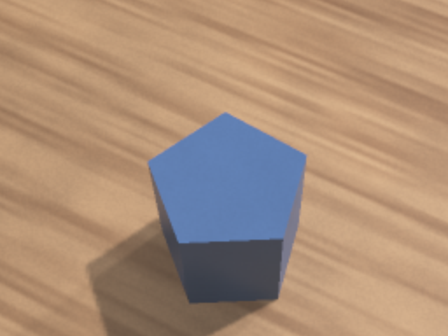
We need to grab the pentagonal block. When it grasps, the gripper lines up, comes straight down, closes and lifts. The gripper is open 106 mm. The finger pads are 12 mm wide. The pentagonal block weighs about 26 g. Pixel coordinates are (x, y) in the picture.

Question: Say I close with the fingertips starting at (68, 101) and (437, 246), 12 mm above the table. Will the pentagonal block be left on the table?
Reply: No.
